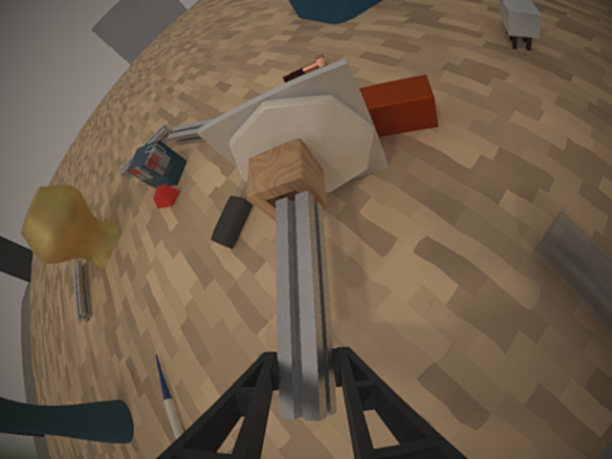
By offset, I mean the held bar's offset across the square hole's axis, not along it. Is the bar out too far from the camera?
No

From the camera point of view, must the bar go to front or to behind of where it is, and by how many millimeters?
To behind, 6.2 mm

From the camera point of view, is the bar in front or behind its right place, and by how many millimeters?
In front, 6.2 mm

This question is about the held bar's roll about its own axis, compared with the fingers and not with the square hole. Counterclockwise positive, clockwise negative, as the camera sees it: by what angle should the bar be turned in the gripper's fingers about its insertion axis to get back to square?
-24°

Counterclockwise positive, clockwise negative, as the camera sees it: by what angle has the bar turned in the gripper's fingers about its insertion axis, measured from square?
24°

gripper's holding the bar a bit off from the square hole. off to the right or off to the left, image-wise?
to the right
